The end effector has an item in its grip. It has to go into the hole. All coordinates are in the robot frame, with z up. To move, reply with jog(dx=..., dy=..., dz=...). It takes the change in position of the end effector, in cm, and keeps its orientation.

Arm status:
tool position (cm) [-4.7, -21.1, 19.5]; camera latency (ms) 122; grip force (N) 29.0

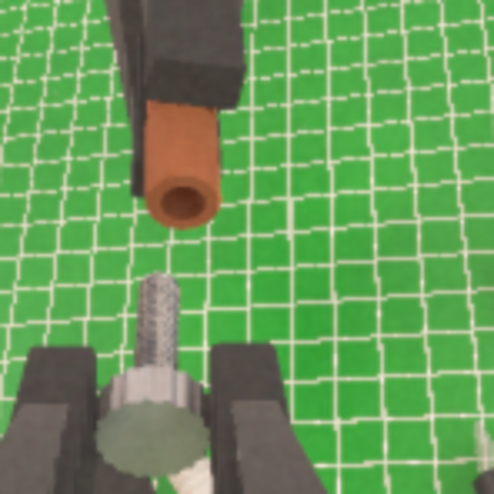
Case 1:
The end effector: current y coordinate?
-21.1 cm
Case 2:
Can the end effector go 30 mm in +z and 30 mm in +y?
jog(dx=0.0, dy=3.0, dz=3.0)
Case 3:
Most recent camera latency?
122 ms
